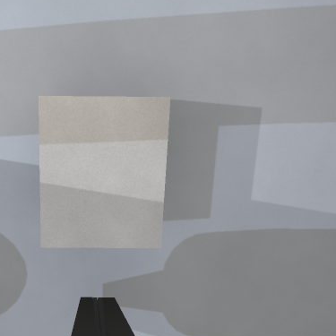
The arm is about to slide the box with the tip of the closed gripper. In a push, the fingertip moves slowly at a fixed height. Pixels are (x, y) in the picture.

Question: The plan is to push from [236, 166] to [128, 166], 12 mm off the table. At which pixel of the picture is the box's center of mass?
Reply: [100, 168]

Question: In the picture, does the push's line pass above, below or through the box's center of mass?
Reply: Through it

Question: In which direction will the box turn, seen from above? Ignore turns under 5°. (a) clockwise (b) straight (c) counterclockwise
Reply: b
